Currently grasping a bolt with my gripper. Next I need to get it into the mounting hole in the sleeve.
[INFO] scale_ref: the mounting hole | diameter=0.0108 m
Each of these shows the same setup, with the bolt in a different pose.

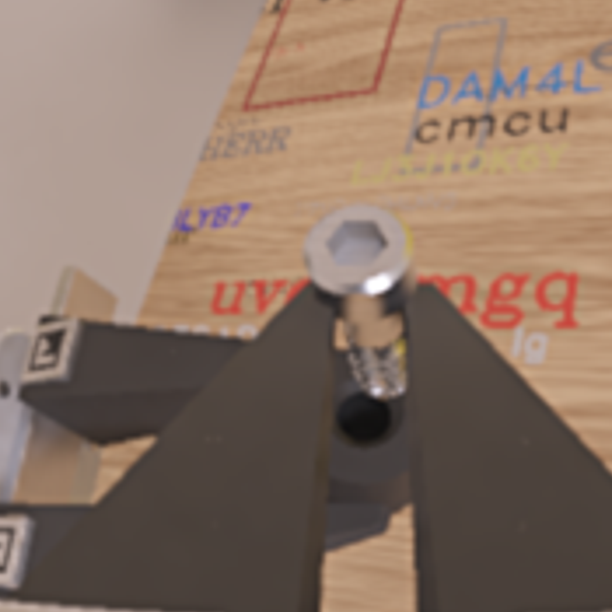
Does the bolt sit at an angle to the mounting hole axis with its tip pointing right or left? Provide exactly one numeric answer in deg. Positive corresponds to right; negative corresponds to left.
+7.4
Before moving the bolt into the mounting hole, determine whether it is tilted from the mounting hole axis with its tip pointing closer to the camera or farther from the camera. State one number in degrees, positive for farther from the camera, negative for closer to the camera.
-1.8
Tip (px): [385, 372]

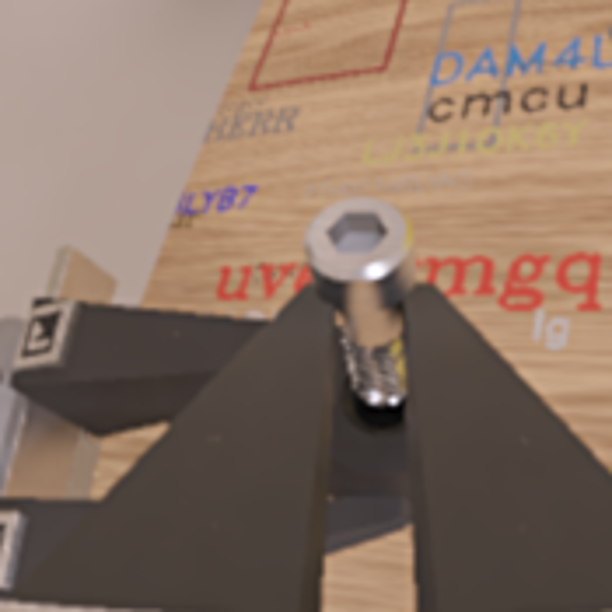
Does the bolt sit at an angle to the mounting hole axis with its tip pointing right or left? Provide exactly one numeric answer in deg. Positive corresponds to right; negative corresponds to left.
+6.6
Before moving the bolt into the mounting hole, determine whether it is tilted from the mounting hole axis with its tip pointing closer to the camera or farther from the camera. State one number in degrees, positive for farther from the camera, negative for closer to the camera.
-7.8
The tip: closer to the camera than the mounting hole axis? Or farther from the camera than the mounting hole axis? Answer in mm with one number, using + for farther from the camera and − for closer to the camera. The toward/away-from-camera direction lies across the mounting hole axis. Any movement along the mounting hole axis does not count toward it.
+1.6
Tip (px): [383, 381]

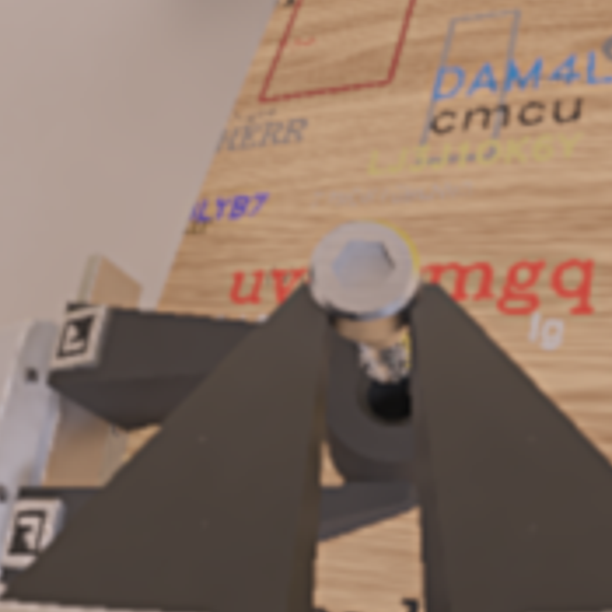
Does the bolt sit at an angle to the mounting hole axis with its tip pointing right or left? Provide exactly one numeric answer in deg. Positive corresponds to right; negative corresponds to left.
+6.1
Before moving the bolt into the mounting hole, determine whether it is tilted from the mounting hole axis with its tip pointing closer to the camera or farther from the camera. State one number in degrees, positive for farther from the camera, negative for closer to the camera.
+8.6
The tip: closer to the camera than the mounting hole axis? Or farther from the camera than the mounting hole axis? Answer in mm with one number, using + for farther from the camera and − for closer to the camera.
-1.8
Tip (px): [388, 354]
